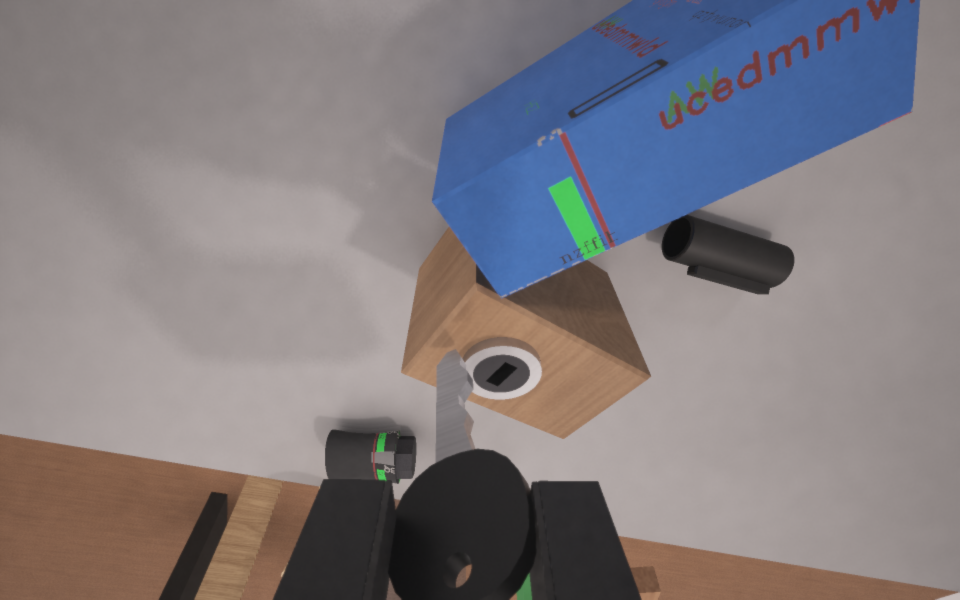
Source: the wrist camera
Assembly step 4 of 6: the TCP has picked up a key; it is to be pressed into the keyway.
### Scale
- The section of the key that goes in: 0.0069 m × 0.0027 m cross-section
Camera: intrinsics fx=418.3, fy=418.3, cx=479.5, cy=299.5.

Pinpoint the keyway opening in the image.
(501, 374)
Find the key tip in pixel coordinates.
(454, 355)
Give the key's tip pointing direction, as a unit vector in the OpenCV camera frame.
[-0.08, -0.53, 0.84]
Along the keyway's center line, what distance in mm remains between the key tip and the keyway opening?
0.4 mm
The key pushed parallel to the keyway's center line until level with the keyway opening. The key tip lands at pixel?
(454, 353)
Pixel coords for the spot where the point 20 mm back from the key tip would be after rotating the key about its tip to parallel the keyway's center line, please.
(450, 437)
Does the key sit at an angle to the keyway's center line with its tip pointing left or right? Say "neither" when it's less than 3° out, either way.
Left
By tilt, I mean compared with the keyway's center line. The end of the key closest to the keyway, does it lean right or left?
It leans left.
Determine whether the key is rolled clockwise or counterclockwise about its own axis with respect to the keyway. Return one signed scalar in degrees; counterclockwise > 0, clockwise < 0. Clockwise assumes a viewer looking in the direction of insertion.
-32
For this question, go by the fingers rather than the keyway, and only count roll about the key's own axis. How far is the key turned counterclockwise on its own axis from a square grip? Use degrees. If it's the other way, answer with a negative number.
27
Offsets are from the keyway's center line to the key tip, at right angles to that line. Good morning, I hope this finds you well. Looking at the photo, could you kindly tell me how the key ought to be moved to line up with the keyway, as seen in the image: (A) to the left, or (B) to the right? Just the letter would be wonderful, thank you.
B
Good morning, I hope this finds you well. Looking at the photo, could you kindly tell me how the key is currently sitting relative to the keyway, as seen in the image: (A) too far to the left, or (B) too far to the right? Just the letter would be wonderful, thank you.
A
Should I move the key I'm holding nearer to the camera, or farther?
I should move it farther.
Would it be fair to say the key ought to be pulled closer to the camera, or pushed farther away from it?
pushed
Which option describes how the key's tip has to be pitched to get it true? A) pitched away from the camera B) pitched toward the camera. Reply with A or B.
B
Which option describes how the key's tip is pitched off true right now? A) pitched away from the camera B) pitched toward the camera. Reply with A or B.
A
